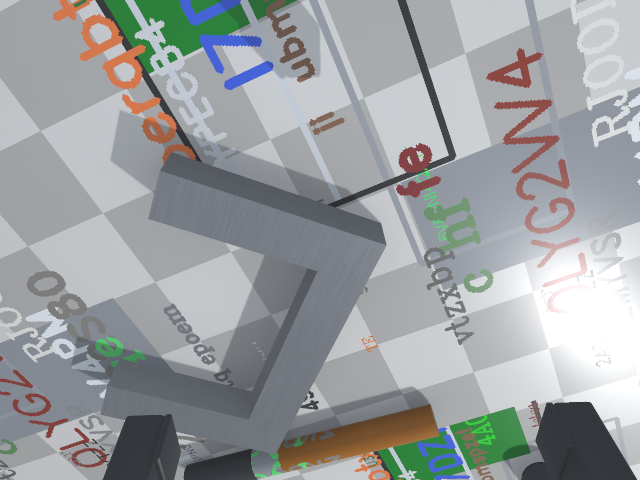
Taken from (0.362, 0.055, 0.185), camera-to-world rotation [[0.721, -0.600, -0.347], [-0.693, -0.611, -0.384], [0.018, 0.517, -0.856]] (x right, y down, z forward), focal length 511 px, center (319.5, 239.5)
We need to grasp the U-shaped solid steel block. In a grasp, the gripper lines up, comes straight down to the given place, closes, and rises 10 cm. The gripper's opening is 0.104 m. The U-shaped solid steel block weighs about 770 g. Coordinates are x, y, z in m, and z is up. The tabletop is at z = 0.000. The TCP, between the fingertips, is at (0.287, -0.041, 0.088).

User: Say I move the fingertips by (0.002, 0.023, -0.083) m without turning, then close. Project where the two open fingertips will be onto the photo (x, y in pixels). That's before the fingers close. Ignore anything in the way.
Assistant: (180, 233) and (436, 226)

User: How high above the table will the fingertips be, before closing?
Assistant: 0.005 m

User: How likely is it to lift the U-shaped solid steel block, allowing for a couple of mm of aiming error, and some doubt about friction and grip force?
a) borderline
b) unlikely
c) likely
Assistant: a
